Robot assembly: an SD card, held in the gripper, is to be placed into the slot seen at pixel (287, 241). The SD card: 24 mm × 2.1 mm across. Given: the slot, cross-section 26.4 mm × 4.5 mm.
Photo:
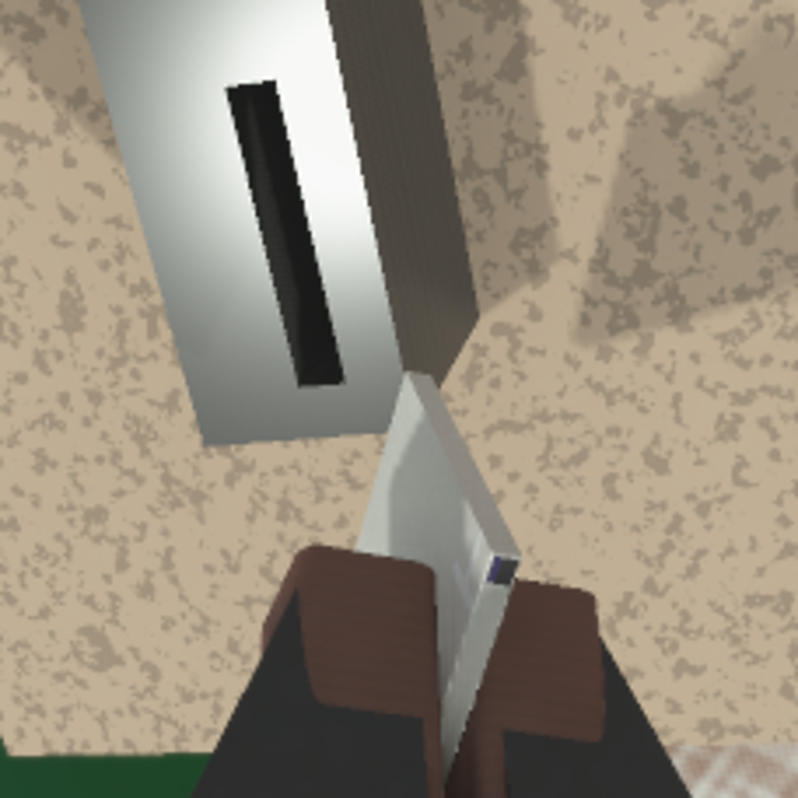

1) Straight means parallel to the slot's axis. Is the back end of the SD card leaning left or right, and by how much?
Right, 24.0°
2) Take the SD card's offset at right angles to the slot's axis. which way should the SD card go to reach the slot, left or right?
left
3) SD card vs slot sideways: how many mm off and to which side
11 mm, right
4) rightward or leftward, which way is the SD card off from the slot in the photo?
rightward
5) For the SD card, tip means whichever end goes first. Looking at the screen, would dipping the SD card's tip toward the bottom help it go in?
No
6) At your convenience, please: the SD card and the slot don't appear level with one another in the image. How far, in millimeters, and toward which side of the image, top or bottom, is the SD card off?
Toward the bottom, 17 mm
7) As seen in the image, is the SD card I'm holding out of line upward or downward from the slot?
downward
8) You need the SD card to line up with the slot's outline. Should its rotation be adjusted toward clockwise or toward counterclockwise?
It should be adjusted toward counterclockwise.
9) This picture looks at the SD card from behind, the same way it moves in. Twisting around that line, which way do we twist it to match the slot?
Counterclockwise.
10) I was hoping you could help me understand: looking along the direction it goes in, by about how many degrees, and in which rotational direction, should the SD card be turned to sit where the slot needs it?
26.8° counterclockwise
